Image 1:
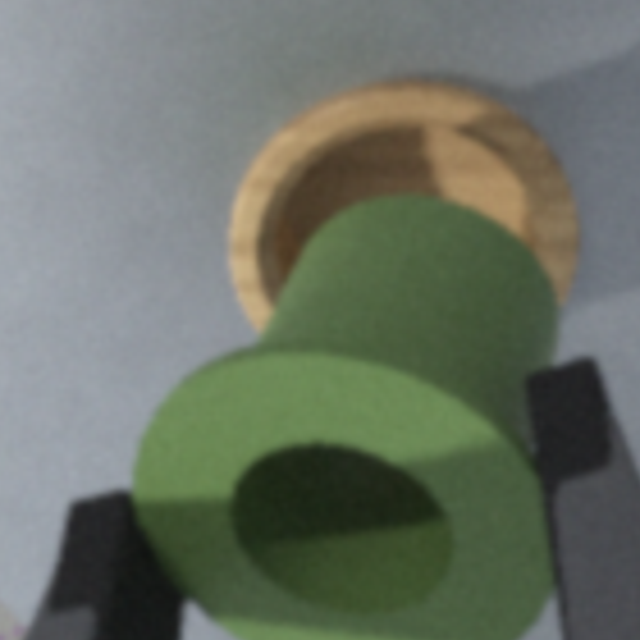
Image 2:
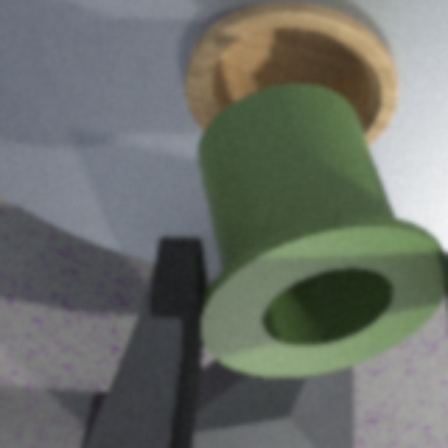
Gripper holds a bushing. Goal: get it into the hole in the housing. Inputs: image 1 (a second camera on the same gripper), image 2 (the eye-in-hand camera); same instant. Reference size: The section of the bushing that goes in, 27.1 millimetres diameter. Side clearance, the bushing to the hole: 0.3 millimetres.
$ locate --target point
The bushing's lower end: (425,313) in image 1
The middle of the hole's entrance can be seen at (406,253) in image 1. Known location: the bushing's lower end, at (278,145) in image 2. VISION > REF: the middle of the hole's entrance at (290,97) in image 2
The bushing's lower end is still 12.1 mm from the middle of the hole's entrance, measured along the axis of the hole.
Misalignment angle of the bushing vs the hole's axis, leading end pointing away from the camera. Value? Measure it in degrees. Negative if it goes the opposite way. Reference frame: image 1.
-2
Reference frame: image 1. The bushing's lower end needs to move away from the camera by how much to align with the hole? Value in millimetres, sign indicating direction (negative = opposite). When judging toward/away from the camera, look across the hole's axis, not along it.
0
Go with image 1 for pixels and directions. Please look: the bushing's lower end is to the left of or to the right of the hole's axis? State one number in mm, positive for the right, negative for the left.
1
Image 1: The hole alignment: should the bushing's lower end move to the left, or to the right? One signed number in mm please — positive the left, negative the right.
1
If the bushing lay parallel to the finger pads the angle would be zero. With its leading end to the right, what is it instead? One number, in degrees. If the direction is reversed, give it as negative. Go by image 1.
14
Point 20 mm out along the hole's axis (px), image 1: (417,353)
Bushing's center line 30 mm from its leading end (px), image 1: (349,508)
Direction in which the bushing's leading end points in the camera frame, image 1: [0.28, -0.42, 0.86]
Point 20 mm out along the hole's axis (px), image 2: (282,183)
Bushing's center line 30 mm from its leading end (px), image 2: (323,292)
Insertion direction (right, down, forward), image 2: [0.12, -0.59, 0.80]
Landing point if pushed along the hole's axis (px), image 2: (283,94)
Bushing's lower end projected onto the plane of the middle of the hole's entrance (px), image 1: (418,255)
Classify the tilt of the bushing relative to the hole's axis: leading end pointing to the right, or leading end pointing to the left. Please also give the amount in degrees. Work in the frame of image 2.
Left, 16°
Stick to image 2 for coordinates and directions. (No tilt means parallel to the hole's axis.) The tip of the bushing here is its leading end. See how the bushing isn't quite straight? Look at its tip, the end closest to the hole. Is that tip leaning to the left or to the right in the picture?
Left
